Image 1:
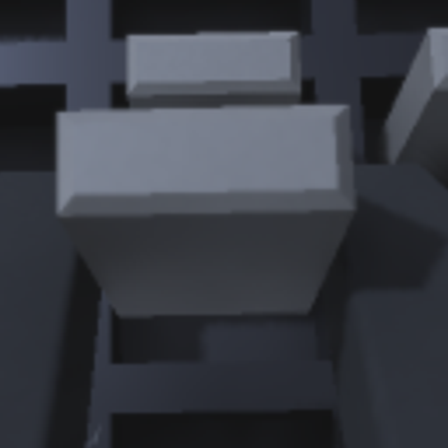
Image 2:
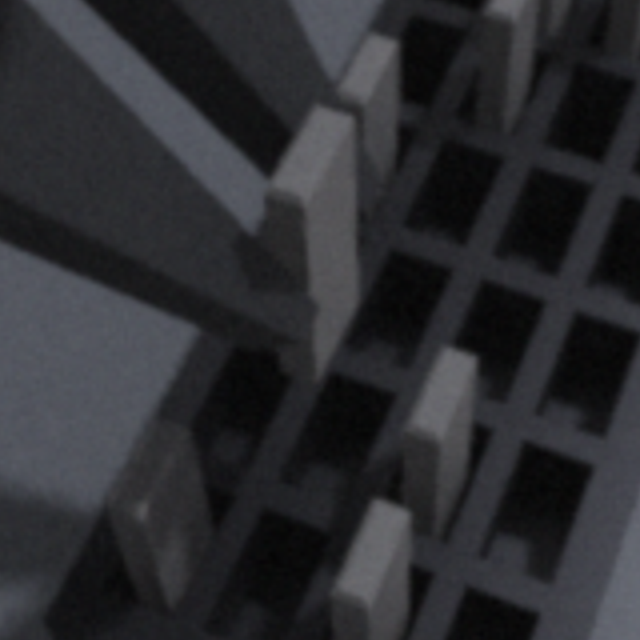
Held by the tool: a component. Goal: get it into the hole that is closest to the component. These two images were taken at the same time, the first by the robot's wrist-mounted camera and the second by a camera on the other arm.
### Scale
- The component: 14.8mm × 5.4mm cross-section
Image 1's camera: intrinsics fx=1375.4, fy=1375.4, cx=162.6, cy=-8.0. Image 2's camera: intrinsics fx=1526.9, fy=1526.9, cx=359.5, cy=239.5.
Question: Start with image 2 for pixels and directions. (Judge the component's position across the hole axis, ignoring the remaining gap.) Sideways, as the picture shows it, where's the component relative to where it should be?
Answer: Too far left
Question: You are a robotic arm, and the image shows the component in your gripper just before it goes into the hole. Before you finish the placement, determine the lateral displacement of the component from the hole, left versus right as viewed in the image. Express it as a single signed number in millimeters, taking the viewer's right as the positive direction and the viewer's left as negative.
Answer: -2 mm
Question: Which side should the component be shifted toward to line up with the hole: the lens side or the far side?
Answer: the lens side
